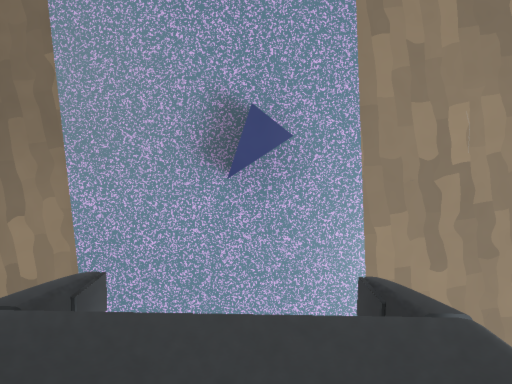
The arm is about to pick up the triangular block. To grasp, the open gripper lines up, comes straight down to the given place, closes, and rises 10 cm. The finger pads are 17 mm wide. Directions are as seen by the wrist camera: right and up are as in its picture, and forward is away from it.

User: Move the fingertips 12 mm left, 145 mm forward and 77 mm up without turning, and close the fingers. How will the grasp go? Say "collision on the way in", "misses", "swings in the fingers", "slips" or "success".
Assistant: success
